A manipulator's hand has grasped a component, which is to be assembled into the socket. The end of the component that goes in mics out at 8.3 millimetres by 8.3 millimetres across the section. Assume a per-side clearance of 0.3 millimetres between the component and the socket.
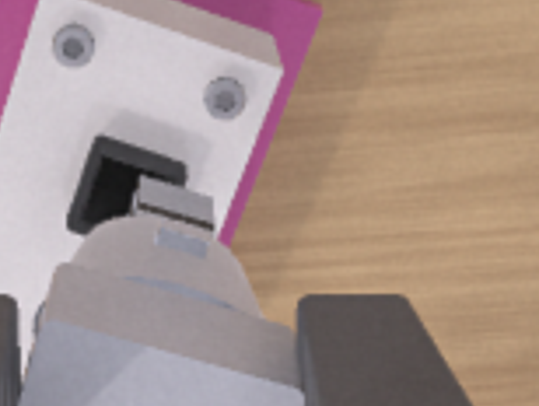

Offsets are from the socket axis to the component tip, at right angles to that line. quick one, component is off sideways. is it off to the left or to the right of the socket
to the right
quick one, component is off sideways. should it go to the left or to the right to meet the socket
to the left
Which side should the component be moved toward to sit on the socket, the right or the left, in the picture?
left
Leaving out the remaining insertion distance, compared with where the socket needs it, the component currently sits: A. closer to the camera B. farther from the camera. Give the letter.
A
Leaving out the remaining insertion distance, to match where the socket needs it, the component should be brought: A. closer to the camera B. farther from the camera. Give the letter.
B
